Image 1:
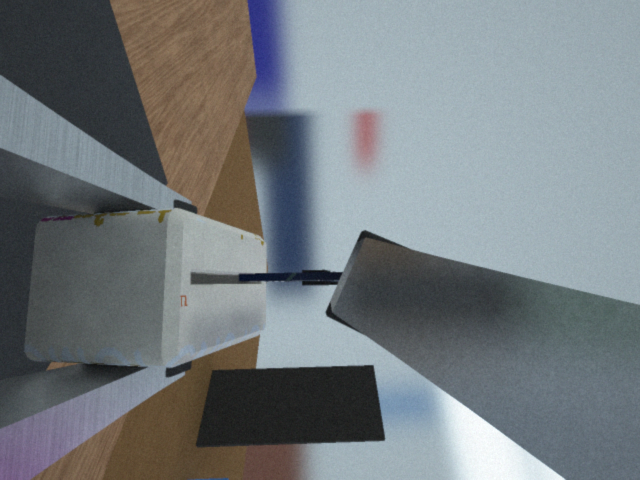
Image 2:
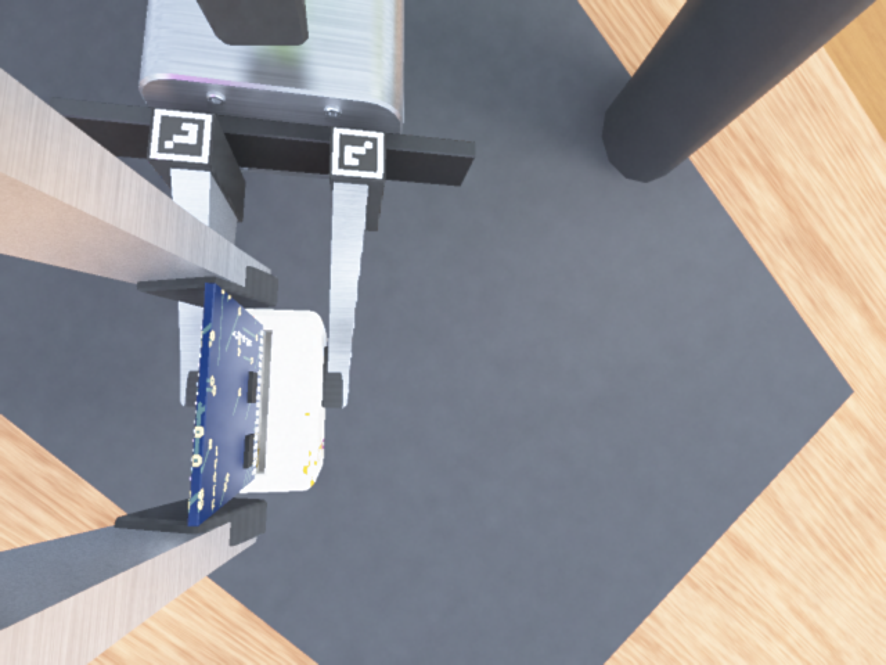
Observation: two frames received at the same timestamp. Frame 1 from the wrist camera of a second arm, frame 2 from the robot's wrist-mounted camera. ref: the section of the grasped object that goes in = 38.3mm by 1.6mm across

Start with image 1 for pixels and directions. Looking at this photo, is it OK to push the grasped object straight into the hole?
Yes. It's lined up and straight, so push it straight in.
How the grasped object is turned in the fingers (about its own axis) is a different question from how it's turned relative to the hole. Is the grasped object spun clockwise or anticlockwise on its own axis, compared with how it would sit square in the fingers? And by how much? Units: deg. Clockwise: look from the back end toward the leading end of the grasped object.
0 degrees
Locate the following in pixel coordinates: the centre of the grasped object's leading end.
(271, 278)
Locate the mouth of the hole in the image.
(235, 279)
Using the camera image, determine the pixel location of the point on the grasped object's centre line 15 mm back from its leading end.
(328, 277)
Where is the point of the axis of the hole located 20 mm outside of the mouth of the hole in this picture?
(308, 278)
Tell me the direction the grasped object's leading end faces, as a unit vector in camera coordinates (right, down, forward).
[-0.98, 0.04, 0.22]
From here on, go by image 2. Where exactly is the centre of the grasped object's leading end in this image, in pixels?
(256, 400)
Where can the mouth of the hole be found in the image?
(263, 400)
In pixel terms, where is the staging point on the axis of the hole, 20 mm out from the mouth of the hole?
(248, 400)
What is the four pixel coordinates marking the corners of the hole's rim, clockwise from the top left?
(262, 329), (272, 329), (264, 474), (254, 474)
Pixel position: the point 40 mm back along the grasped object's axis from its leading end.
(211, 400)
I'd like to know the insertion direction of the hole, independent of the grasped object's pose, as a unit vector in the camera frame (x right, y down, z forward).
[-0.19, 0.14, 0.97]
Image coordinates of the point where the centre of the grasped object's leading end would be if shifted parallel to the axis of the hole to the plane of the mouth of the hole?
(263, 400)
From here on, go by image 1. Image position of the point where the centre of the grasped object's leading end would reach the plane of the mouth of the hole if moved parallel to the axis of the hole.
(235, 279)
